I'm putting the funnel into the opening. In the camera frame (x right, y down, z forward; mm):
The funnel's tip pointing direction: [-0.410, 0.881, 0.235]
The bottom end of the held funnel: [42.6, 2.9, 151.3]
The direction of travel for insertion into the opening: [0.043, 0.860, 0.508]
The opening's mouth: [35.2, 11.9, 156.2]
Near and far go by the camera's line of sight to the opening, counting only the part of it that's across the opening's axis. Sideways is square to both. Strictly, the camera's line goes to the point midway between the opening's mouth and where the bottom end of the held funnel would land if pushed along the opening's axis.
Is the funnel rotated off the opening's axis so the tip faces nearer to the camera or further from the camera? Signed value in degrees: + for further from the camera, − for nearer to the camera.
-22
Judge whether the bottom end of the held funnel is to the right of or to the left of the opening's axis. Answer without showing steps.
Right
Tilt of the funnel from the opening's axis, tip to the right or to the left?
Left
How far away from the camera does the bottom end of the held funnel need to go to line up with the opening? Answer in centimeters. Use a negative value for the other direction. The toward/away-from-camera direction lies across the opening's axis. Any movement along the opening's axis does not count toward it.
-0.23
